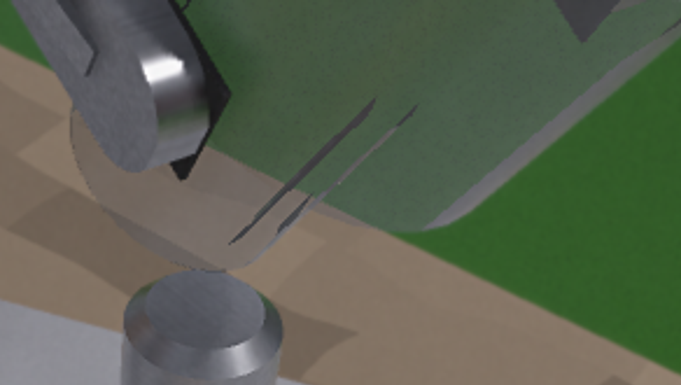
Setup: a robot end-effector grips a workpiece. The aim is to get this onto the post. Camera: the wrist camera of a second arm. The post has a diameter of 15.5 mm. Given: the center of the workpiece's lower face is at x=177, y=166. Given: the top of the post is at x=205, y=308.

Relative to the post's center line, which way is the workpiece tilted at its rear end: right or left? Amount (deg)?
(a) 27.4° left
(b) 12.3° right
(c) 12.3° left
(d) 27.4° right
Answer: d
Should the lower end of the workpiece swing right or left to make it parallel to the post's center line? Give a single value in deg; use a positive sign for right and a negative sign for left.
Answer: 27.4
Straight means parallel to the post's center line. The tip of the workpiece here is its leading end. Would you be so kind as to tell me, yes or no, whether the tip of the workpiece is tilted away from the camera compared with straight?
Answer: Yes
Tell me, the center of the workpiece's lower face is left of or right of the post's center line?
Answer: Left
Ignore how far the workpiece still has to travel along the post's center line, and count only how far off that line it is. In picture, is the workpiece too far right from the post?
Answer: No
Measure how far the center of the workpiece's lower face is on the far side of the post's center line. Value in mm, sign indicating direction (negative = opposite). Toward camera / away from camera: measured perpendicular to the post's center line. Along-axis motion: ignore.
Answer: 0.5
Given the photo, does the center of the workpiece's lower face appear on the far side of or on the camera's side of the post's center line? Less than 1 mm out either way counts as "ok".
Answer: ok
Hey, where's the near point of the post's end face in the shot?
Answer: x=202, y=348
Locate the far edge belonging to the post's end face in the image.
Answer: x=208, y=270
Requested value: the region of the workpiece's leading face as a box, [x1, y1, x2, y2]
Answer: [68, 61, 279, 272]
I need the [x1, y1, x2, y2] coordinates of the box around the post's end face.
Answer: [145, 269, 264, 349]
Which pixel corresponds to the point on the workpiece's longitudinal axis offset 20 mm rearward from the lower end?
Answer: x=303, y=30
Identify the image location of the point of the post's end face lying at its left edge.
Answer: x=145, y=302
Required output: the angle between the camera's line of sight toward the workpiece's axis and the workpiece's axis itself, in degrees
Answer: 47.4°
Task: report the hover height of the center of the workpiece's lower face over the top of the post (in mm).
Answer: 15.7 mm
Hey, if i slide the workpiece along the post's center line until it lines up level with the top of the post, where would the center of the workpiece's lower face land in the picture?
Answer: x=167, y=301
